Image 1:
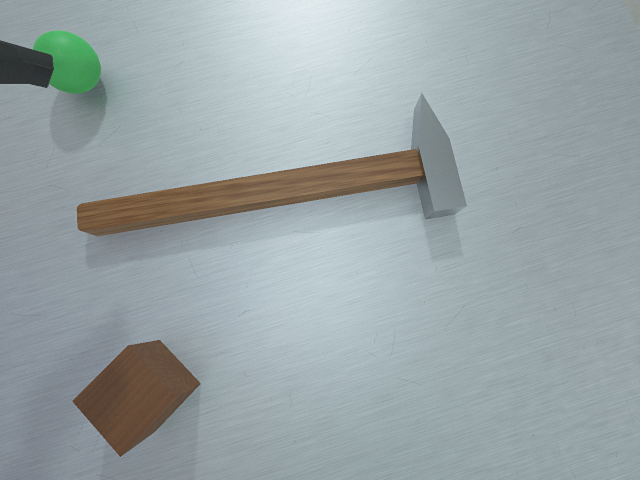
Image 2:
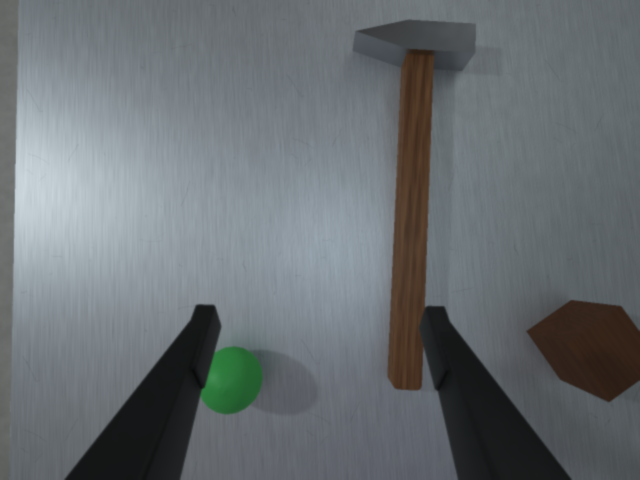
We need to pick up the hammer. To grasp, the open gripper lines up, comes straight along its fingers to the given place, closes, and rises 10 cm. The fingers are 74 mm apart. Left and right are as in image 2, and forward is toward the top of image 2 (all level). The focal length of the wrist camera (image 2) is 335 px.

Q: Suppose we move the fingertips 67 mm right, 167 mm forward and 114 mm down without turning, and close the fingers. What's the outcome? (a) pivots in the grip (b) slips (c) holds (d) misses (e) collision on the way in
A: c

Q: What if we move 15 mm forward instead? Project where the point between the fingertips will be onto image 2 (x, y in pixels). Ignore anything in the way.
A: [320, 274]

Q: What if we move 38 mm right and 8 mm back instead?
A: [424, 338]
